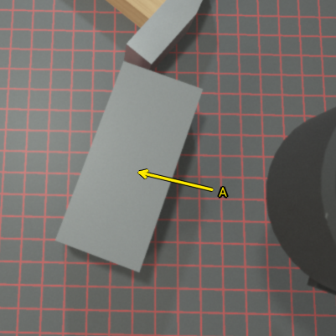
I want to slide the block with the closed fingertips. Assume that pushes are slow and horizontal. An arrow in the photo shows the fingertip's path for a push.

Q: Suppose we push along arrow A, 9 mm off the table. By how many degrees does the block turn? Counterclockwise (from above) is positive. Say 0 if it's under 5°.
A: 0
